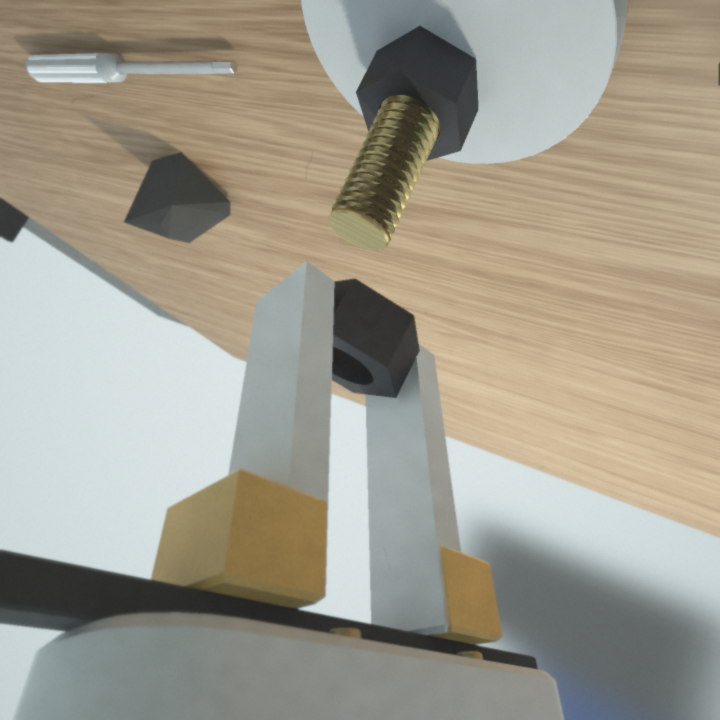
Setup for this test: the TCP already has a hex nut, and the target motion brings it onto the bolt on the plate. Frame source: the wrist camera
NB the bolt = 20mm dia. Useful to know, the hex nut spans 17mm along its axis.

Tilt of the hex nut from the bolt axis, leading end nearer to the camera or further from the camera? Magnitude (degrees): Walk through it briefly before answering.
If it were straight, the hex nut would be seen about 73° from end-on
It's seen about 64° from end-on
Its back end leans 73 - 64 = 9° nearer to the camera, so its leading end points further from the camera
Answer: further, 9°
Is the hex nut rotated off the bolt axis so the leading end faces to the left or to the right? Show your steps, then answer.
Leading end at [367, 317]
10 mm back along its center line: [351, 344]
If it were straight, that would be at [353, 347]
The difference has a component of 3.2 px to the left
At about 3.49 px/mm, that's 3.2 / 3.49 = 0.9 mm
Its back end leans asin(0.9 / 10) = 5° that way, so its leading end points to the right
Answer: right
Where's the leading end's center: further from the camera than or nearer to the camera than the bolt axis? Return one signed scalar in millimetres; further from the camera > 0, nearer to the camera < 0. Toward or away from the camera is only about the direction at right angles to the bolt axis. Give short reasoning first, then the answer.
Leading end at [367, 317], bolt at [357, 232]
Gap along the axis ≈ 20.9 mm
Pushed straight on, it lands at [394, 256]
Its miss has a component of 6.2 px further from the camera
Scale that way ≈ 1.48 px/mm
Offset = 6.2 / 1.48 = 4.2 mm
Answer: +4.2
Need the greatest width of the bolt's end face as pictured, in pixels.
62 px
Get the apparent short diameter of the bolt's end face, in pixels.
27 px
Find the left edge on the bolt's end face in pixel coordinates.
[329, 219]
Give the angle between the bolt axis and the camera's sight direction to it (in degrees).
64°
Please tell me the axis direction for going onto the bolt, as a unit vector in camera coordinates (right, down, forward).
[0.39, -0.89, 0.22]
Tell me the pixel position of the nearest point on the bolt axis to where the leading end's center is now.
[328, 294]
